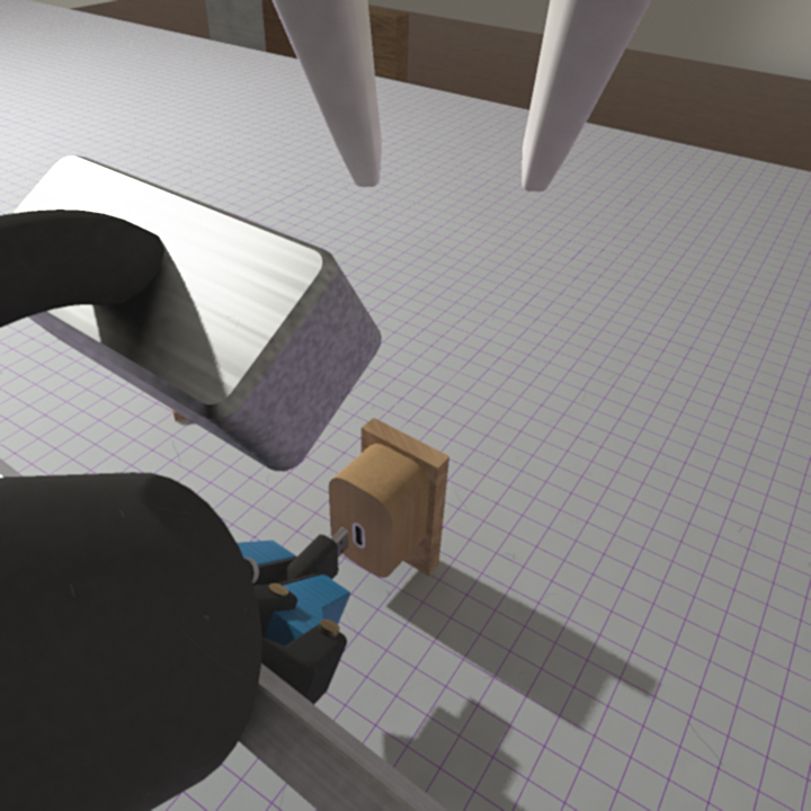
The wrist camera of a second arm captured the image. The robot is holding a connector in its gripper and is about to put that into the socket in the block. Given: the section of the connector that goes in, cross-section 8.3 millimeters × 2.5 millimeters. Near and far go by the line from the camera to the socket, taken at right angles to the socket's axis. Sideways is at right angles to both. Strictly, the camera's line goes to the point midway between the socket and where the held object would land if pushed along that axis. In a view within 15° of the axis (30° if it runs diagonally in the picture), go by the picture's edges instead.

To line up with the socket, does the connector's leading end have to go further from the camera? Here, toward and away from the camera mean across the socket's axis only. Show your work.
Leading end at x=345, y=537, socket at x=358, y=535
Gap along the axis ≈ 8.9 mm
Pushed straight in, it lands at x=365, y=517
Its miss has a component of 17.0 px nearer to the camera
Scale that way ≈ 1.76 px/mm
Offset = 17.0 / 1.76 = 9.7 mm
So: yes
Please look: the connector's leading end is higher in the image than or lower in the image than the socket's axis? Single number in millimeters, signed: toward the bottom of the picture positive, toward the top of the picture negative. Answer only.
-2.4
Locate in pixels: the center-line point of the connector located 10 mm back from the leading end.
x=322, y=560
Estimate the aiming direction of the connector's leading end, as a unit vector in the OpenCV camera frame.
[0.56, -0.51, 0.65]
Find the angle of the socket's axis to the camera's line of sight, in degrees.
60
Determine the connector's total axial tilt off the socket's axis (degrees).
2
